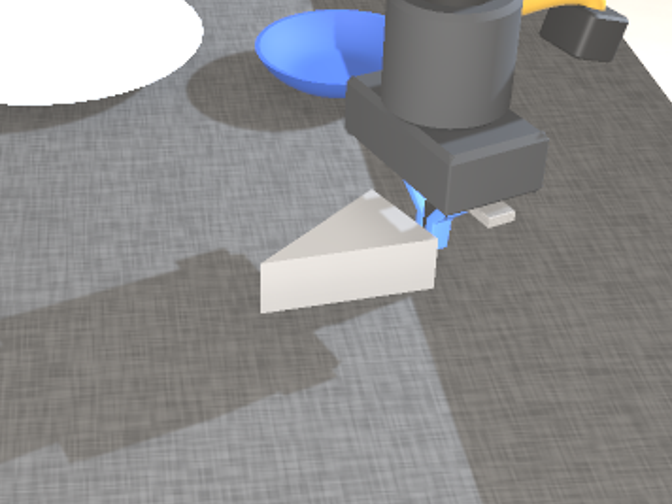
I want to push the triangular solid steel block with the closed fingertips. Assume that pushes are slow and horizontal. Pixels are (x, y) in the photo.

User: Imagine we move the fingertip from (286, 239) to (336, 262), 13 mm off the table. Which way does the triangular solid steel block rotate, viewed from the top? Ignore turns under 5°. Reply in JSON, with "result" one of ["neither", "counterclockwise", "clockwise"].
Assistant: {"result": "counterclockwise"}
